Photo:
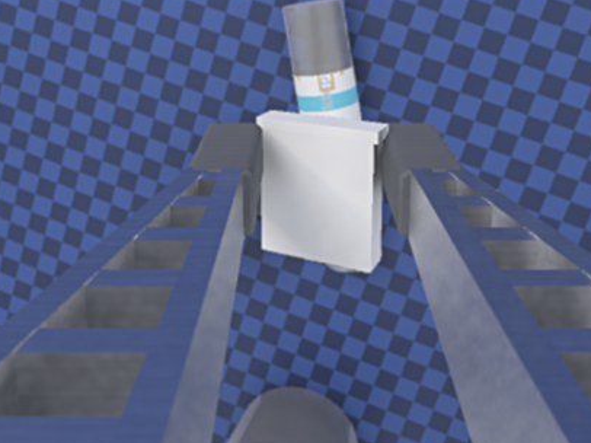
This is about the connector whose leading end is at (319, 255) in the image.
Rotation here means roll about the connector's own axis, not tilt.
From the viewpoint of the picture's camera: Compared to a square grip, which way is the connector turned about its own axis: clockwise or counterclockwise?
Clockwise
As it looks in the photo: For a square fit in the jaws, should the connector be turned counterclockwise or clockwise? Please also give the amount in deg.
Counterclockwise, 25°
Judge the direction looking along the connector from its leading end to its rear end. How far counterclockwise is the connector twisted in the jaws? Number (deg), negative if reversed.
25
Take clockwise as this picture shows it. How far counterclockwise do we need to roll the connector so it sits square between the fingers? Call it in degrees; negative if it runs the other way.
25
